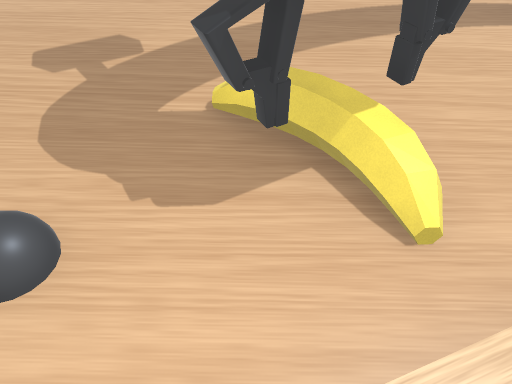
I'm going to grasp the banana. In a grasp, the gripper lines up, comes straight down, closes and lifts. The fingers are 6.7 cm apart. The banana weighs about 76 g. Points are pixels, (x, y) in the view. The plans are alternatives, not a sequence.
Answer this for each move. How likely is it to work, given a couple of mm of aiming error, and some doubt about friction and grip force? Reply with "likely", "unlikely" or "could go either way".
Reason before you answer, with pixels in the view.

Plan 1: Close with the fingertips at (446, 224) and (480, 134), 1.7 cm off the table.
Way in: clear.
Between the pads: nothing. They close 0.3 cm to the side of it.
Answer: unlikely

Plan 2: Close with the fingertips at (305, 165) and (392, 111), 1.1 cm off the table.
Way in: clear.
The fingers overlap it by 1.8 cm from their tips.
Width at the pads: 3.3 cm
Once gripped, the pads press on it head-on.
Weight: about 76 g
Center of mass: (329, 125), 1.2 cm horizontally from the middle of where it's gripped
The pads can hold that.
Answer: likely
